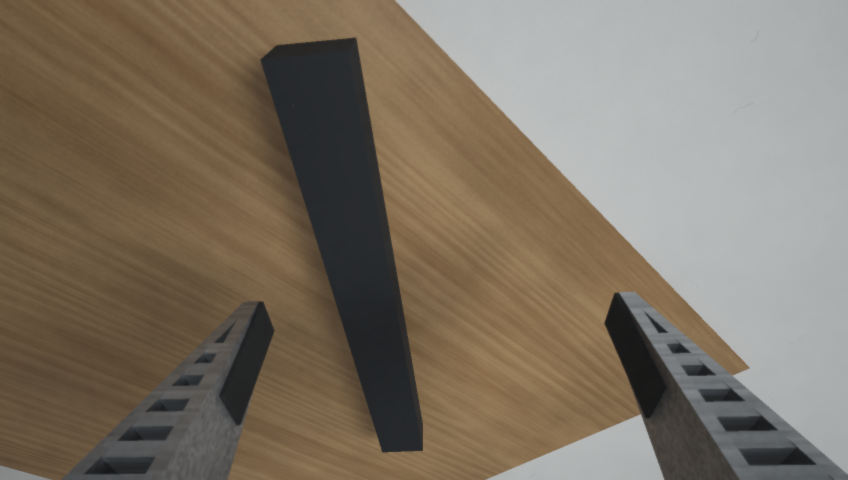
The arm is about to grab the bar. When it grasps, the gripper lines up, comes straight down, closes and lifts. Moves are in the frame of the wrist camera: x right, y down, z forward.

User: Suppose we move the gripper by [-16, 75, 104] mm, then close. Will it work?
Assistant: Yes

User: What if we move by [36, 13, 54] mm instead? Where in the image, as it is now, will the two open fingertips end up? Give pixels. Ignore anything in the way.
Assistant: [426, 324] and [643, 319]

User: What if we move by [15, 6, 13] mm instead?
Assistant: [346, 330] and [646, 323]

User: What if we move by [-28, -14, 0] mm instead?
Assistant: [147, 254] and [484, 244]

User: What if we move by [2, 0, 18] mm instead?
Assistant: [300, 303] and [584, 296]

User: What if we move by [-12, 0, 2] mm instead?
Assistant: [219, 315] and [552, 307]

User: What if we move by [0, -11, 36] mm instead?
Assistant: [311, 261] and [557, 254]
